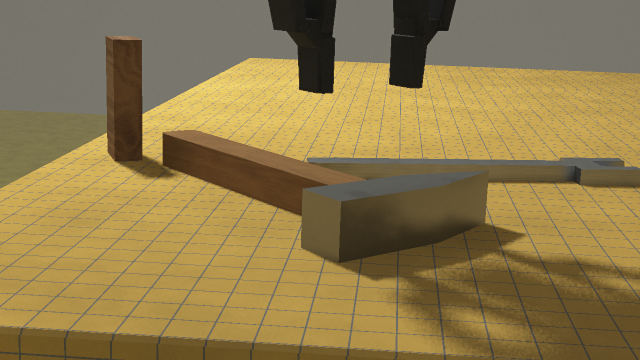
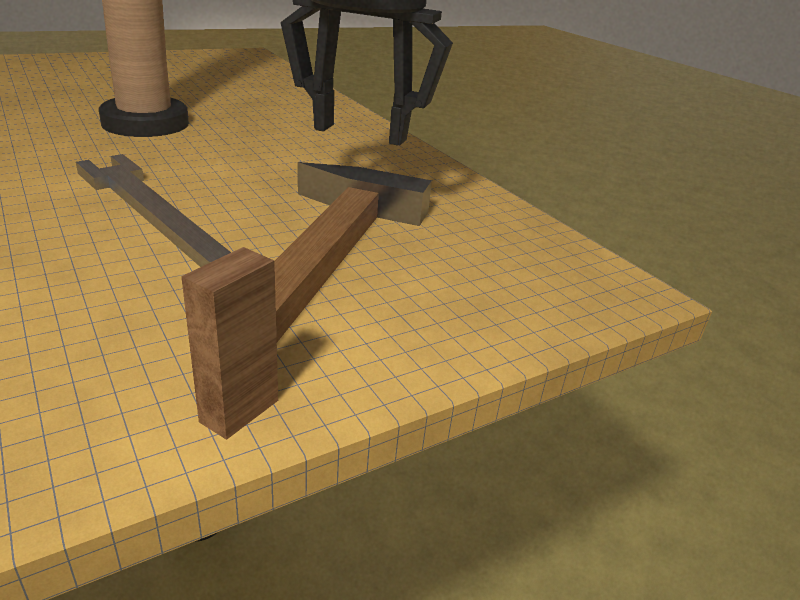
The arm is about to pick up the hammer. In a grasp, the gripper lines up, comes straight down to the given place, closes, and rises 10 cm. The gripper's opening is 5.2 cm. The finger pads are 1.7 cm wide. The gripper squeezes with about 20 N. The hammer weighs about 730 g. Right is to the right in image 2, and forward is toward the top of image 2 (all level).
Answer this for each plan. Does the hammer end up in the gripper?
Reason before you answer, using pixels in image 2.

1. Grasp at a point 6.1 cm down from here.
Open fingertips: (327, 201) and (386, 213)
Their height above the table: 1.4 cm
Way in: clear.
The fingers overlap it by 0.9 cm from their tips.
Width at the pads: 2.7 cm
Once gripped, the pads press on it head-on.
Weight: about 730 g
Center of mass: (367, 198), 1.9 cm horizontally from the middle of where it's gripped
The pads can hold that.
Answer: Yes.
